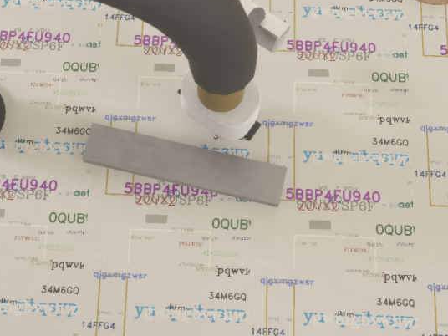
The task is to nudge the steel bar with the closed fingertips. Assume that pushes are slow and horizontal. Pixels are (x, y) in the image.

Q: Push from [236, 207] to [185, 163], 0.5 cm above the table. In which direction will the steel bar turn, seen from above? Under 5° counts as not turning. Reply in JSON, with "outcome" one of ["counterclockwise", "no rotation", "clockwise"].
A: {"outcome": "counterclockwise"}
